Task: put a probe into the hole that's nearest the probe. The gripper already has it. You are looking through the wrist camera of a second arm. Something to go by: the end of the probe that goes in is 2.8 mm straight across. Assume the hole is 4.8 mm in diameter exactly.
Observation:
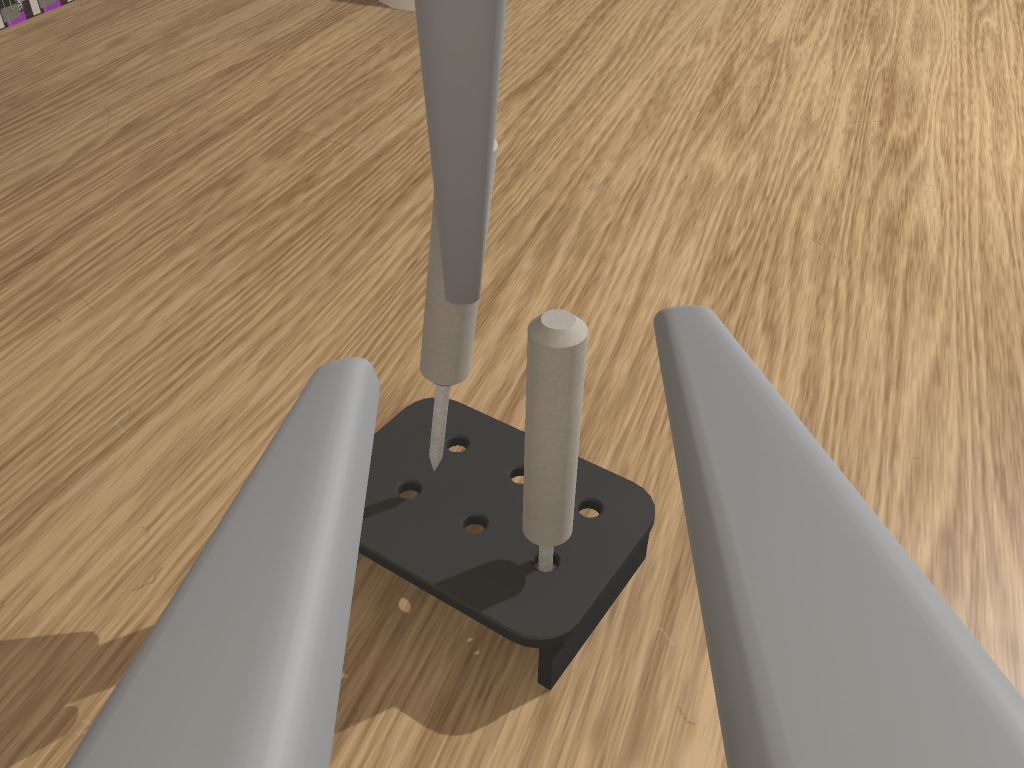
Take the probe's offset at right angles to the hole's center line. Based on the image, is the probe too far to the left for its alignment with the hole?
No
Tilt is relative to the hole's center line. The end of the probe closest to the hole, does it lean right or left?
It leans left.
